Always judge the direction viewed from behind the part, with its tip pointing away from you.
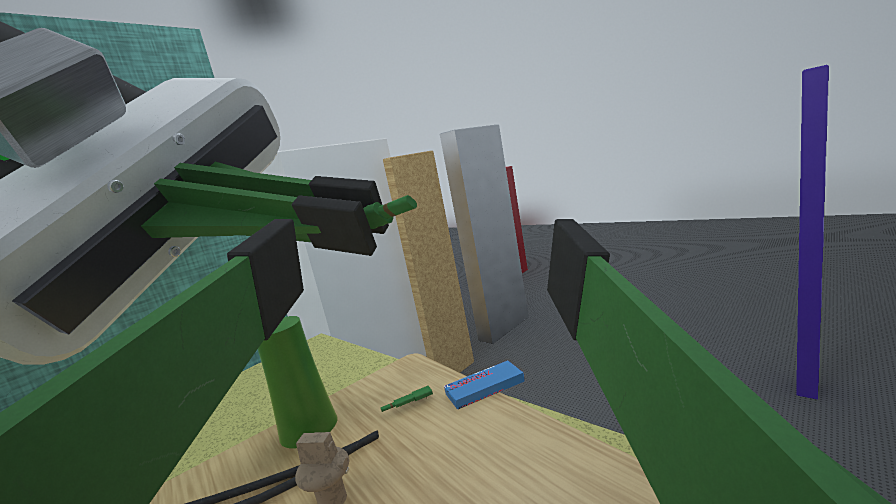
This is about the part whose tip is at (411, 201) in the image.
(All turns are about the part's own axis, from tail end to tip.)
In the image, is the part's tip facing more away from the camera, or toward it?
toward
